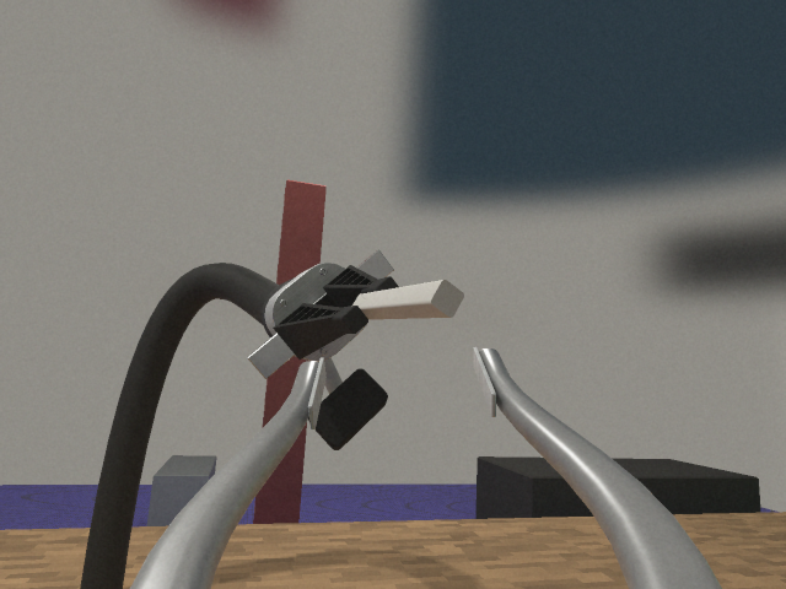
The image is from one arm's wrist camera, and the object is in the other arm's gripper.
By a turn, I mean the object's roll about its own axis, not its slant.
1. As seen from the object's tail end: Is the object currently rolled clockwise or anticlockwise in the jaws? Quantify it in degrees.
Clockwise, 17.9°

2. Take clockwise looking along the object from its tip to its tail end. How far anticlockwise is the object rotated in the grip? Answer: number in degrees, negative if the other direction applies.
17.9

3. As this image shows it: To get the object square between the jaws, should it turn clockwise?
Yes

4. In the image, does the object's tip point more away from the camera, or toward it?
Toward
